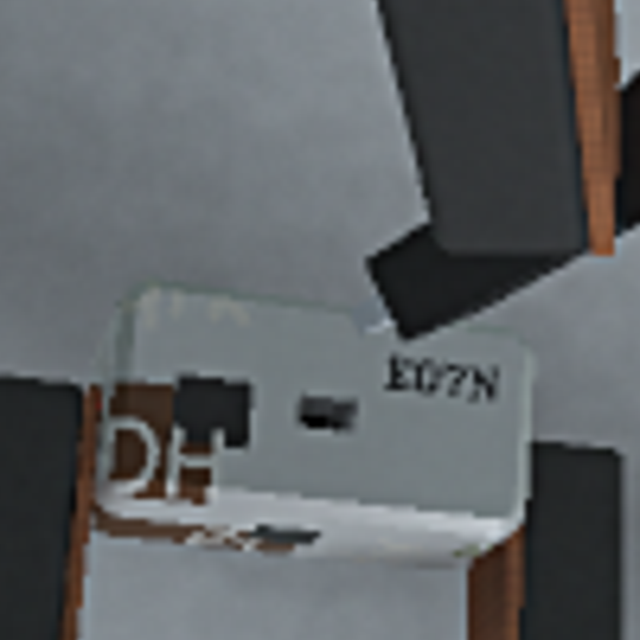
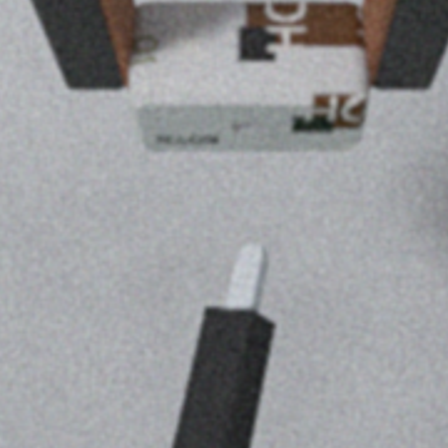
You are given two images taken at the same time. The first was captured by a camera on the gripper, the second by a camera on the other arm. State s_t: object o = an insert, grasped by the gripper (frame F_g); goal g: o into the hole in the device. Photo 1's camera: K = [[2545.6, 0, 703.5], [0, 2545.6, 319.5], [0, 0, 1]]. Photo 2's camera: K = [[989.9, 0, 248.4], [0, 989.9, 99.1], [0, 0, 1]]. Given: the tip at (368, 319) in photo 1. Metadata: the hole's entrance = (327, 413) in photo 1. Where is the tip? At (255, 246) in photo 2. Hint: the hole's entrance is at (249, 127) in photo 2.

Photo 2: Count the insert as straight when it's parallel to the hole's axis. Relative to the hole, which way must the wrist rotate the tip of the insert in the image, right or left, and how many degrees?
Left, 12 degrees
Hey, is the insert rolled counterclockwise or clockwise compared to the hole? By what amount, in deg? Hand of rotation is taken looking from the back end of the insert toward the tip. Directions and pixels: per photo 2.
Hard to tell from this view: somewhere between 24° counterclockwise and 54° counterclockwise. I'd look again from closer, or from another side.
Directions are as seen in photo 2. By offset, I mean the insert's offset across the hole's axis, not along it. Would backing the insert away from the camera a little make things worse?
Yes
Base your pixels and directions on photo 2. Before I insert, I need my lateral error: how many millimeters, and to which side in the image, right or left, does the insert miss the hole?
1 mm, right
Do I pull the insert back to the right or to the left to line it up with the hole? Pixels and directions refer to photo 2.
left
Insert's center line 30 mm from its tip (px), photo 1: (572, 198)
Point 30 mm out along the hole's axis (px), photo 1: (422, 307)
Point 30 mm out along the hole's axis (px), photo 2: (249, 338)
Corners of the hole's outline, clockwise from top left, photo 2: (233, 123), (266, 123), (265, 131), (233, 131)
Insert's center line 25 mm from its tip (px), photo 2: (214, 434)
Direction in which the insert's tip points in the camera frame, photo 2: [0.21, -0.87, 0.45]
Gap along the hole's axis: 17 mm
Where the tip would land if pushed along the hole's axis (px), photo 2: (255, 136)
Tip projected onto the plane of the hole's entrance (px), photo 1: (319, 377)
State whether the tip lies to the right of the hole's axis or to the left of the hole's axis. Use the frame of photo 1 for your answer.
Left
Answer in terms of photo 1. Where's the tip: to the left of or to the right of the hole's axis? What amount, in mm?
Left, 1 mm
